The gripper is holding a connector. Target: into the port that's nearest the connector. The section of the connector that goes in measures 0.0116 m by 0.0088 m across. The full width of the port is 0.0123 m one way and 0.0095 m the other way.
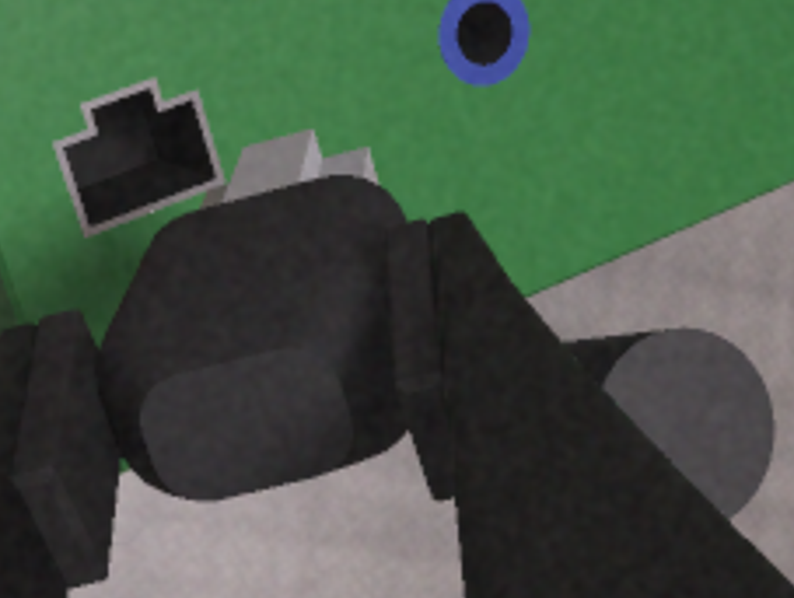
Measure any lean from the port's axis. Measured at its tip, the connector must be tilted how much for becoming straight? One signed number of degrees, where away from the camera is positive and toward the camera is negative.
-24°
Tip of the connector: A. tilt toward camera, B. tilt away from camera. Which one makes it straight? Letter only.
A
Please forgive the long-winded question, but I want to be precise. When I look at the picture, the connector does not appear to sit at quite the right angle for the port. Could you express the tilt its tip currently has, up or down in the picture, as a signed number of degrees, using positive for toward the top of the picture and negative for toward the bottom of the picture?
+17°
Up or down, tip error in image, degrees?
Up 17°
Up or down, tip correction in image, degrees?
Down 17°
